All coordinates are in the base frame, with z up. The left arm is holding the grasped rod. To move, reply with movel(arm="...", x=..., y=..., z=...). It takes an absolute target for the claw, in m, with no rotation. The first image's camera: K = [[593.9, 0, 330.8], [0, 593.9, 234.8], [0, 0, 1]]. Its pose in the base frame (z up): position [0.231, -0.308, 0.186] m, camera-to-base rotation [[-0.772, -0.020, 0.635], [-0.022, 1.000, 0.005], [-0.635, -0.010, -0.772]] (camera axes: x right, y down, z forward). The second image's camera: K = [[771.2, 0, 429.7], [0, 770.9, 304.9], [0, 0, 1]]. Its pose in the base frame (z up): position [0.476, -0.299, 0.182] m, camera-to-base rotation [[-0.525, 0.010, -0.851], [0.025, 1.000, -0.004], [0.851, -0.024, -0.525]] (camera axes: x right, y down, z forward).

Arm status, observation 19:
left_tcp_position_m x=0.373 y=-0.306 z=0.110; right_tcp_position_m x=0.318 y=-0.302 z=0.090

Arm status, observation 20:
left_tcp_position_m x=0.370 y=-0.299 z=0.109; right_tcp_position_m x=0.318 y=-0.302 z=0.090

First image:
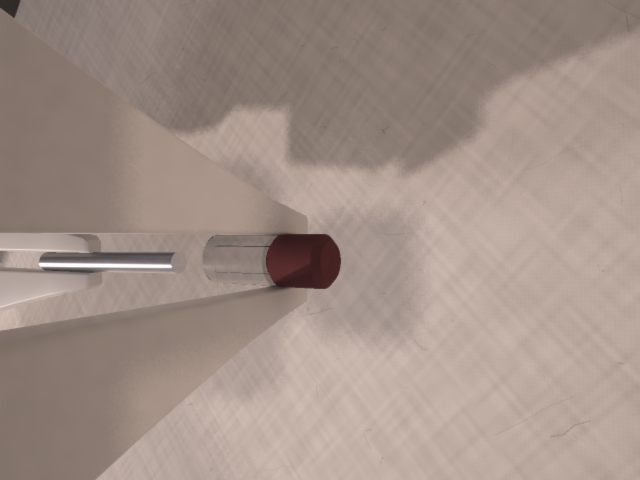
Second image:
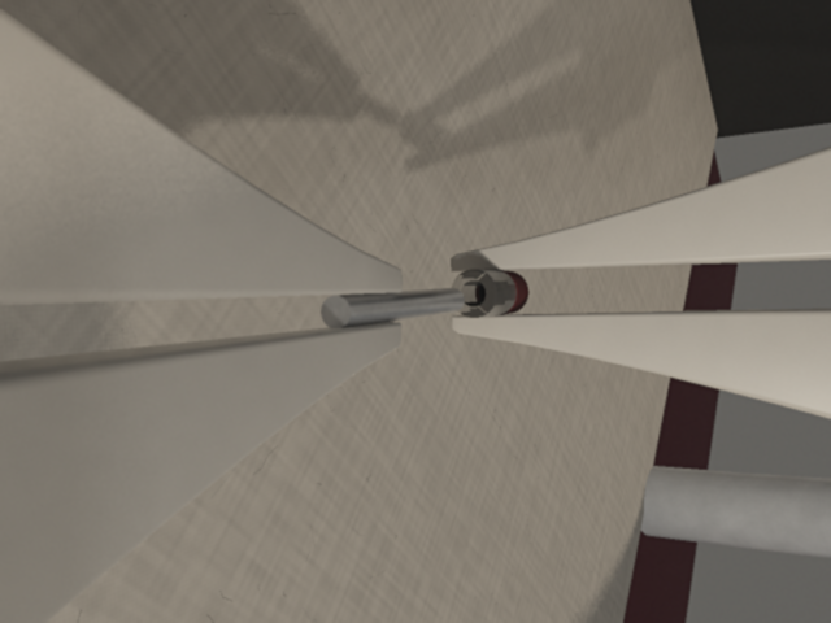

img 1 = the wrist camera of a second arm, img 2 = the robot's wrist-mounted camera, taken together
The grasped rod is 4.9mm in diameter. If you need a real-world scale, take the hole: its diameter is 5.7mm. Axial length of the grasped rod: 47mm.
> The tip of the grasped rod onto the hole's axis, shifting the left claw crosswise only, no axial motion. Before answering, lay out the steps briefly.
Now at x=0.370 y=-0.299 z=0.109
Move by x=0.000 y=-0.001 z=0.000
x: 0.370 + 0.000 = 0.370
y: -0.299 - 0.001 = -0.300
z: 0.109 + 0.000 = 0.109
Answer: movel(arm="left", x=0.370, y=-0.300, z=0.109)
